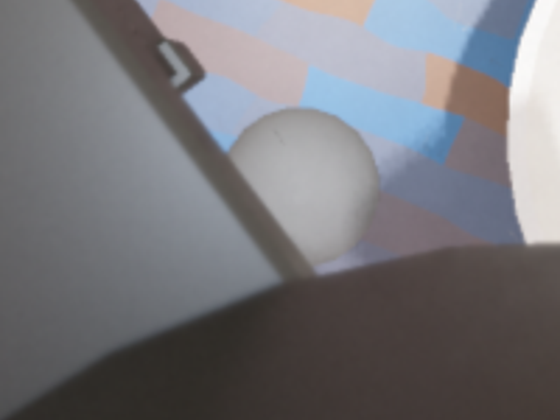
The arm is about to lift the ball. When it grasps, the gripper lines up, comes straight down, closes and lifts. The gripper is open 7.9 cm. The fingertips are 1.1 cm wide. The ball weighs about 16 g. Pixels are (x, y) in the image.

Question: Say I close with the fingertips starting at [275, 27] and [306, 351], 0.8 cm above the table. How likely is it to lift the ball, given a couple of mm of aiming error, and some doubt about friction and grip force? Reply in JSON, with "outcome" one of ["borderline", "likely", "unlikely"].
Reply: {"outcome": "likely"}
